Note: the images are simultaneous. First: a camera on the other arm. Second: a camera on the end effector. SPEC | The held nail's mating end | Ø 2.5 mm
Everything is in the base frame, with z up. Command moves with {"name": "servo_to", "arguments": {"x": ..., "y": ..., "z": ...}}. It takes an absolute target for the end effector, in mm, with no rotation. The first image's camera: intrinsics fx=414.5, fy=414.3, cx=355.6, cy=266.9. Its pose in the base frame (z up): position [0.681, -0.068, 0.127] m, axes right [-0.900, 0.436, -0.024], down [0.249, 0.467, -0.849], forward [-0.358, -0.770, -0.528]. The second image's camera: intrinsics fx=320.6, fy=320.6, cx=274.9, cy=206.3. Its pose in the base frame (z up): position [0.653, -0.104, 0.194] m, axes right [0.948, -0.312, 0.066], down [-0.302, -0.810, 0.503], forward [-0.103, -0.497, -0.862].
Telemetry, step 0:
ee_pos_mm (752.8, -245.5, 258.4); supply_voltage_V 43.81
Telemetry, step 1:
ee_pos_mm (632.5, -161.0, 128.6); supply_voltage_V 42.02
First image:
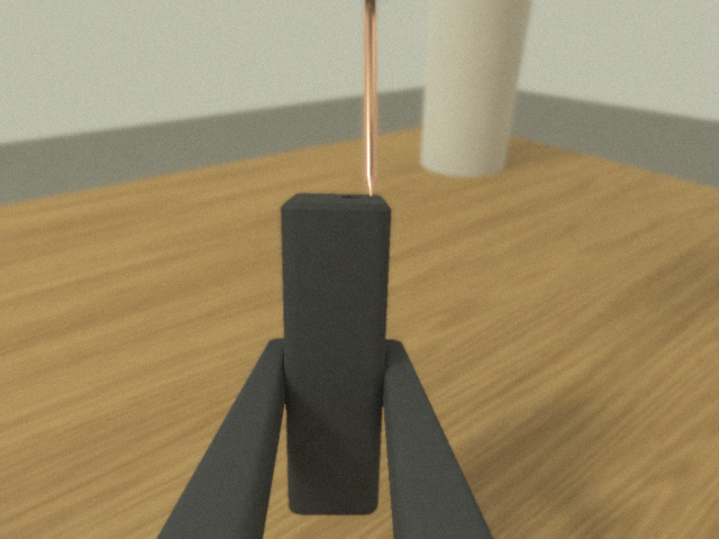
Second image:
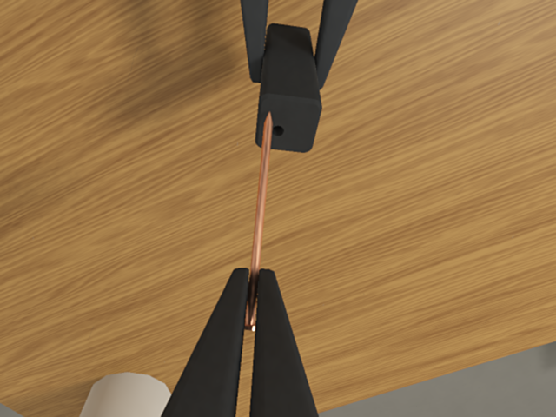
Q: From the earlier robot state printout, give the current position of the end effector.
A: (632.5, -161.0, 128.6)
